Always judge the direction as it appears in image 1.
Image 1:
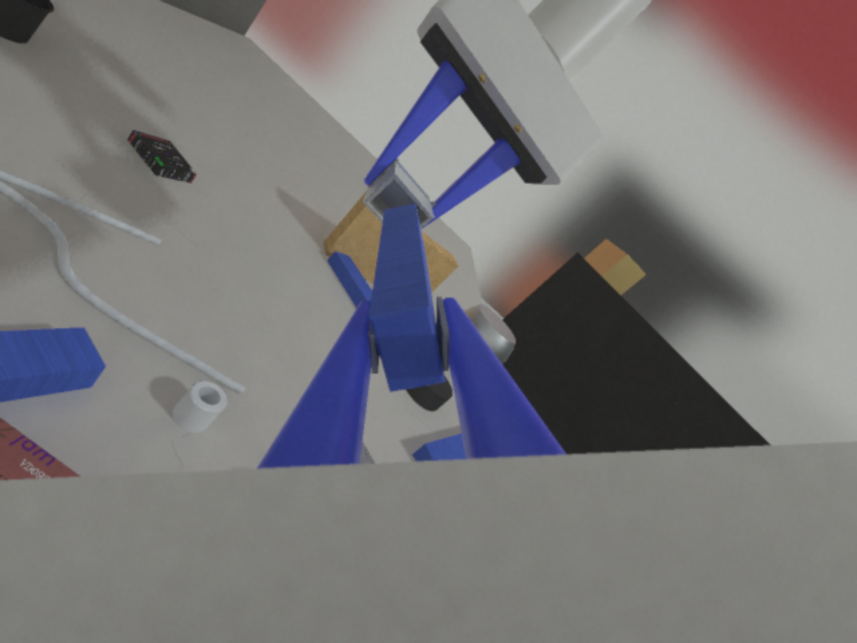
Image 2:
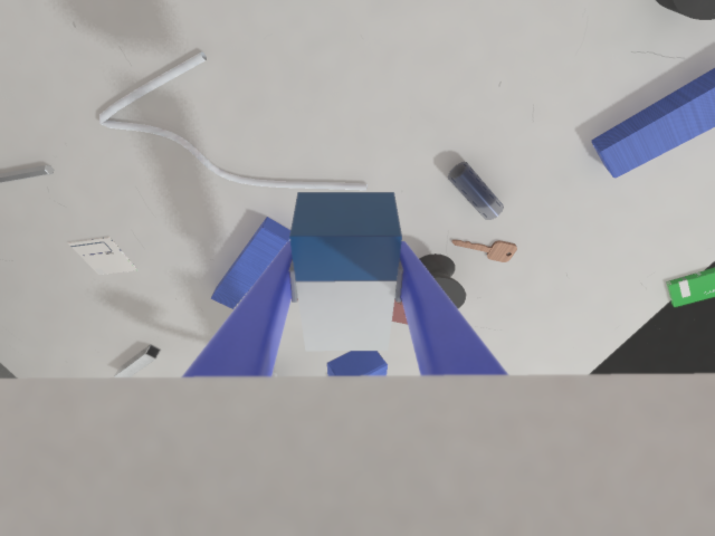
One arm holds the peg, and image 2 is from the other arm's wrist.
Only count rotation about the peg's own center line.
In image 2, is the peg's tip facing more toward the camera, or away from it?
Toward
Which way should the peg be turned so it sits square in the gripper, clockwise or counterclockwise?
Clockwise
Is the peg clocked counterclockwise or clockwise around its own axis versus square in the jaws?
Counterclockwise
